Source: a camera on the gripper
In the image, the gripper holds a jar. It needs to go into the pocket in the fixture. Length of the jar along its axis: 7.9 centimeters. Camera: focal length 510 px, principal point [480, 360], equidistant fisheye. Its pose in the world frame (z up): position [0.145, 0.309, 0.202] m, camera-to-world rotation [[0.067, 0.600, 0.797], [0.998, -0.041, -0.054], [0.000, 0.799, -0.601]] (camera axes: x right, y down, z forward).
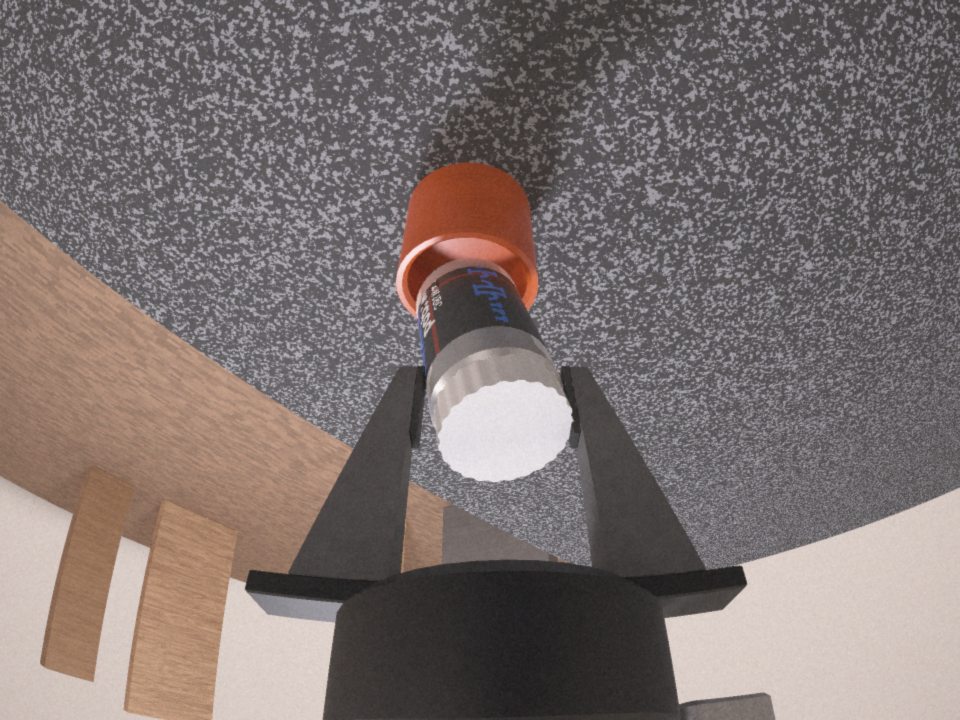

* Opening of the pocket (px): [467, 287]
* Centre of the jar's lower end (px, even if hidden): [466, 302]
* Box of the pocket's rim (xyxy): [406, 241, 527, 326]
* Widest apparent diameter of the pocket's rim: 121 px
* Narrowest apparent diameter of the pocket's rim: 85 px
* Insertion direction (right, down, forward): [0.00, -0.80, 0.60]
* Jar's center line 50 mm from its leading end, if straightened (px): [464, 407]
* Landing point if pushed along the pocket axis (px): [467, 289]
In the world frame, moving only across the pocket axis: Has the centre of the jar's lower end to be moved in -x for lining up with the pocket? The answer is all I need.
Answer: Yes
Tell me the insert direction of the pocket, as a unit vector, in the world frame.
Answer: [0.00, 0.00, -1.00]
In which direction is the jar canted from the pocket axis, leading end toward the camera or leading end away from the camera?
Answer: Away
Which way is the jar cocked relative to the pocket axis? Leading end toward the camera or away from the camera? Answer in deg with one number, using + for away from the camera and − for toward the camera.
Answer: 18
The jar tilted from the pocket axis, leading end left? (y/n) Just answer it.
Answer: Yes
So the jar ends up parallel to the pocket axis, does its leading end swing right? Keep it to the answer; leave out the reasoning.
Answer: Yes
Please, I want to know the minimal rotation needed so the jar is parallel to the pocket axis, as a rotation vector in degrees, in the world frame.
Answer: [11, 17, 0]
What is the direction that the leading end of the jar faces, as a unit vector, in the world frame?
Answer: [0.29, -0.19, -0.94]
